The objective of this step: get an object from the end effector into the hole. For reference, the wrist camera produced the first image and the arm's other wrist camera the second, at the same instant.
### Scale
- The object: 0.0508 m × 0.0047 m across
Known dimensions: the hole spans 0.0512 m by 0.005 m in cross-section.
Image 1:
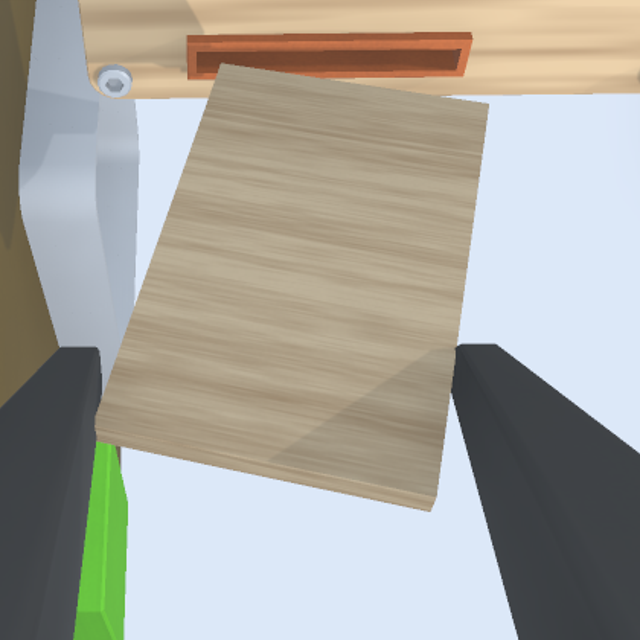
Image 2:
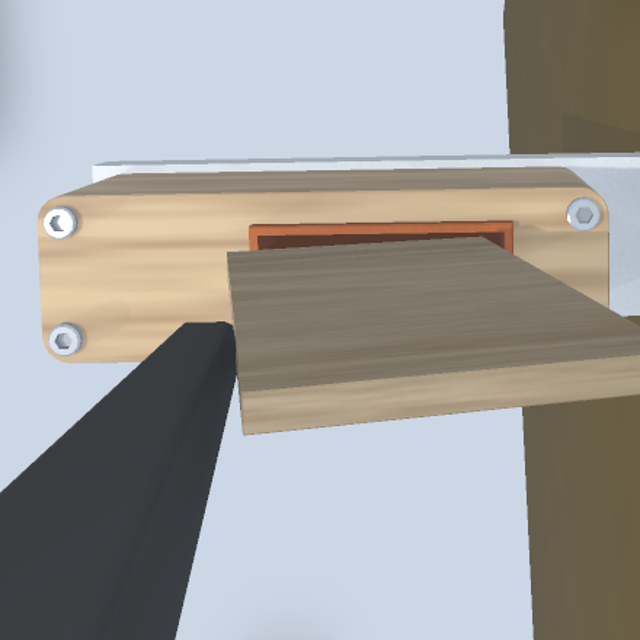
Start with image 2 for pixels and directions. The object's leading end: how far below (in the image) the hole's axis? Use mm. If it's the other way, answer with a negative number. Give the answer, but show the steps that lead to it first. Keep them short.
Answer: Tip at (358, 255), hole at (380, 245)
Gap along the axis ≈ 9.2 mm
Pushed straight in, it lands at (362, 246)
Its miss has a component of 0.6 px down in the image
Scale that way ≈ 4.78 px/mm
Offset = 0.6 / 4.78 = 0.1 mm
So: 0.1
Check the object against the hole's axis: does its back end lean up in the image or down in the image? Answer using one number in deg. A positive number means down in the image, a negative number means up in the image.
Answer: -1
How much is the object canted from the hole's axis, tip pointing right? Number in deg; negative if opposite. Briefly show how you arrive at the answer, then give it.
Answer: Tip at (358, 255)
50 mm back along its center line: (411, 317)
If it were straight, that would be at (328, 328)
The difference has a component of 82.9 px right
At about 6.9 px/mm, that's 82.9 / 6.9 = 12.0 mm
Its back end leans asin(12.0 / 50) = 14° that way, so its tip points left
So: -14
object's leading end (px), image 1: (351, 92)
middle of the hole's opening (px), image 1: (327, 61)
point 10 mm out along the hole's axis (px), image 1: (331, 95)
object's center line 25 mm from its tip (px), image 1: (328, 185)
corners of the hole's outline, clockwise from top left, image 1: (196, 52), (461, 49), (456, 70), (196, 73)
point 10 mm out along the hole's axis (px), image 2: (377, 255)
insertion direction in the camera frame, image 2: [0.02, -0.06, 1.00]
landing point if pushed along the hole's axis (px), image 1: (347, 60)
